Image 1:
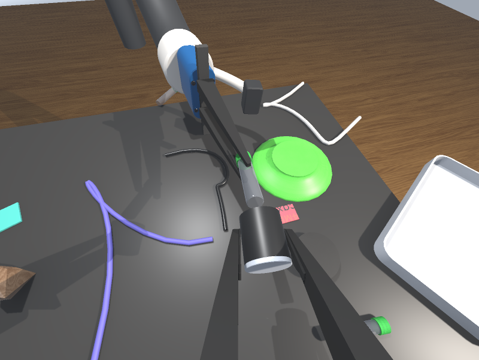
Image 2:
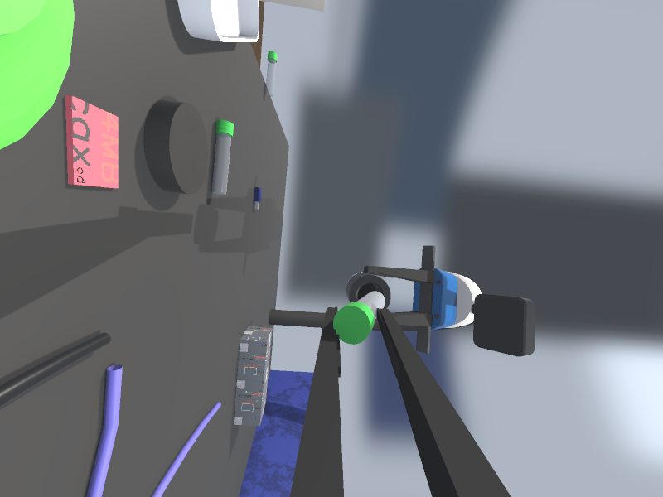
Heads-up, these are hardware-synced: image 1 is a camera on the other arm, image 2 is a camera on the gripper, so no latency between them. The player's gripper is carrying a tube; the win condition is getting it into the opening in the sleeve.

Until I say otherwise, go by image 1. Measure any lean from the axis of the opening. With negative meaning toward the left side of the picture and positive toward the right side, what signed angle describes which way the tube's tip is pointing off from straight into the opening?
+4°
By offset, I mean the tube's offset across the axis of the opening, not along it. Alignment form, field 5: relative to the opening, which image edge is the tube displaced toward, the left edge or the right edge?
Left edge
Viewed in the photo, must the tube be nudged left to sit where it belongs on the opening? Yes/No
No
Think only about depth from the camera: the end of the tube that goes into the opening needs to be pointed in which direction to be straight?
Away from the camera
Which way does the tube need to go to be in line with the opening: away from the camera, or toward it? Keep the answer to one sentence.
It needs to go away from the camera.
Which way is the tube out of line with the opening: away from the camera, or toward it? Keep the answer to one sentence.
It is out of line toward the camera.
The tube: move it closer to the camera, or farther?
Farther
